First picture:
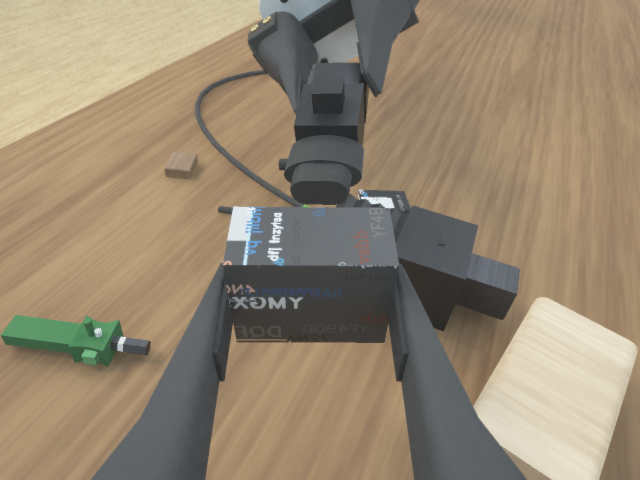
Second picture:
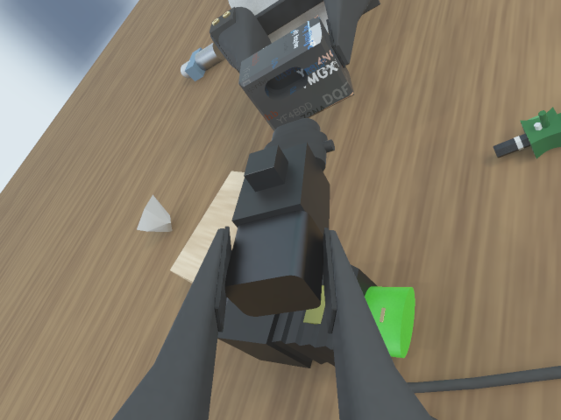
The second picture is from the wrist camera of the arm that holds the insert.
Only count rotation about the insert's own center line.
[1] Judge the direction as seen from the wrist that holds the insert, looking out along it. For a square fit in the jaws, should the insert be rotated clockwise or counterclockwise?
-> Clockwise

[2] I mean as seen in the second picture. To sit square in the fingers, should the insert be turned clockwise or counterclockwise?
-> Clockwise

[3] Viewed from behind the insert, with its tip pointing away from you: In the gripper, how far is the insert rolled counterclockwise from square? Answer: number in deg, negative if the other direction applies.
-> 27
